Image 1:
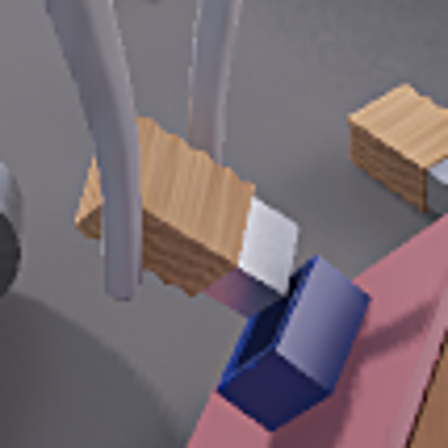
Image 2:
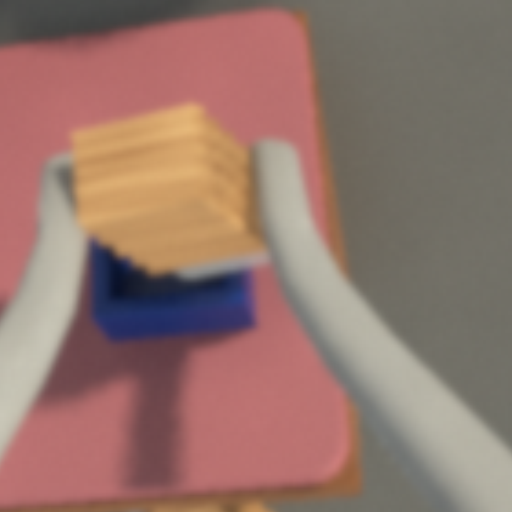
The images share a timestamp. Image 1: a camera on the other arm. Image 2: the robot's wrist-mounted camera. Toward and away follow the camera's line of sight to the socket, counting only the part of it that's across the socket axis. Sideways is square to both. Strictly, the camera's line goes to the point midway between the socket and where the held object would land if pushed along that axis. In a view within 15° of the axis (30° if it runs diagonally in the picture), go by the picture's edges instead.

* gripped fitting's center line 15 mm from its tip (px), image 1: [198, 226]

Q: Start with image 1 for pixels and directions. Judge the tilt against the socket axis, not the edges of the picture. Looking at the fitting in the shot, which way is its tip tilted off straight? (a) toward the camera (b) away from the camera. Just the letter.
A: b

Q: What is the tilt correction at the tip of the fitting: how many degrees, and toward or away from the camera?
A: 11° toward the camera
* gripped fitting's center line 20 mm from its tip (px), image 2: [174, 194]
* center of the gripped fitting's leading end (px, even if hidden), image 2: [233, 236]

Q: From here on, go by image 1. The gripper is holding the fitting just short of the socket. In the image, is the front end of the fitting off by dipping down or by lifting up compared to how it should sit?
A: up

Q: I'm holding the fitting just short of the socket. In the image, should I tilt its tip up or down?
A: Down
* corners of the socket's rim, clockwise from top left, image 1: [261, 301], [302, 271], [269, 343], [228, 373]
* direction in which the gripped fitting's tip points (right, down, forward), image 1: [0.74, 0.42, 0.53]
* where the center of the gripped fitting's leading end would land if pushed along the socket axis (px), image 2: [235, 241]
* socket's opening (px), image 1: [265, 322]
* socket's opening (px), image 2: [164, 252]
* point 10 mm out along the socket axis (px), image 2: [148, 225]
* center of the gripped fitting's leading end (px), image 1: [274, 273]

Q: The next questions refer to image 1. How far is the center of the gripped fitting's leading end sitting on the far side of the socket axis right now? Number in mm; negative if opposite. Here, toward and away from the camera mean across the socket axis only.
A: 6.7

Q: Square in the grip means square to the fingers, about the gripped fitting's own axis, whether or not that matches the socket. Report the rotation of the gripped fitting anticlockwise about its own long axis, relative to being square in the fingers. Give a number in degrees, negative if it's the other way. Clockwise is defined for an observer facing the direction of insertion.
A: 1

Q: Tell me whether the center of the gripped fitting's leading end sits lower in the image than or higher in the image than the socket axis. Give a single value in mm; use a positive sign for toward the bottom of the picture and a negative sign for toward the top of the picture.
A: -6.8
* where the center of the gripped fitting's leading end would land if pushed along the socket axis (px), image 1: [283, 279]
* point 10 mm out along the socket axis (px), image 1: [213, 282]
